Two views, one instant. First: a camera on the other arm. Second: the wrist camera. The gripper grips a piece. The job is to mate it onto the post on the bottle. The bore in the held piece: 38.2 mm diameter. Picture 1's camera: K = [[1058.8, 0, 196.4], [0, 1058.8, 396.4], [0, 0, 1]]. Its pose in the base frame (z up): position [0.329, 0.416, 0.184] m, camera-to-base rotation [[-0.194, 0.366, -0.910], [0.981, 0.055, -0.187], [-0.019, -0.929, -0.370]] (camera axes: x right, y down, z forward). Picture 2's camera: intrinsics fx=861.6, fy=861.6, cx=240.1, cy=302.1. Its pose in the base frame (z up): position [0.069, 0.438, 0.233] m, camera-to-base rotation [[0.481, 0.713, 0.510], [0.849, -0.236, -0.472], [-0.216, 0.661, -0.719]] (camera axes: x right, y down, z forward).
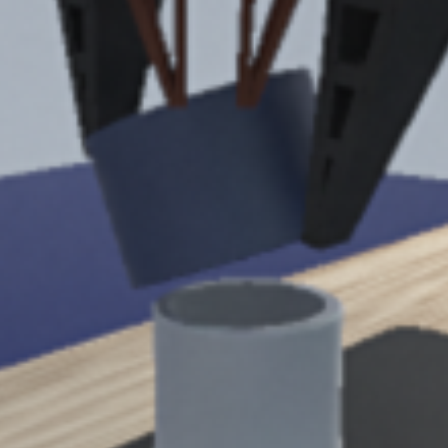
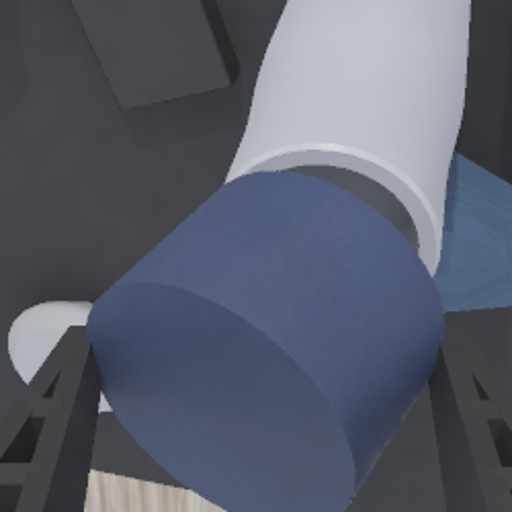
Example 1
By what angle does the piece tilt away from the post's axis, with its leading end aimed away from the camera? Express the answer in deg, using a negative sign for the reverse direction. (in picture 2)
-4
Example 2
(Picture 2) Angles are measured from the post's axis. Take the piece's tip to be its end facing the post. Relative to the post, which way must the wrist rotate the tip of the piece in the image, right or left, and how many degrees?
Left, 20 degrees
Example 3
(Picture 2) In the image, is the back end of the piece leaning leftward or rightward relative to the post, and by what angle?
Leftward, 20°
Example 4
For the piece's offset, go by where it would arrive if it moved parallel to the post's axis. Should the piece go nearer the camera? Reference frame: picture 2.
Yes
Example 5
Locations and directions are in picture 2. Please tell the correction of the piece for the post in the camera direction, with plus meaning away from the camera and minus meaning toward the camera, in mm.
-2 mm
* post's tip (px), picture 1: (247, 303)
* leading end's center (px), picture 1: (241, 255)
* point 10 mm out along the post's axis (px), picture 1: (247, 251)
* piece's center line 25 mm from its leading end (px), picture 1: (201, 122)
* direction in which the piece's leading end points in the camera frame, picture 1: [0.29, 0.94, 0.15]
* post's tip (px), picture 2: (323, 244)
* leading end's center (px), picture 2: (313, 293)
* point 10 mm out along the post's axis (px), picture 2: (313, 285)
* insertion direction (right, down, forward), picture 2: [0.22, -0.66, 0.72]
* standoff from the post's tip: 10 mm
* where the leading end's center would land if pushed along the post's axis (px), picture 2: (322, 254)
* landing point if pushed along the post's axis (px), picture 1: (241, 305)
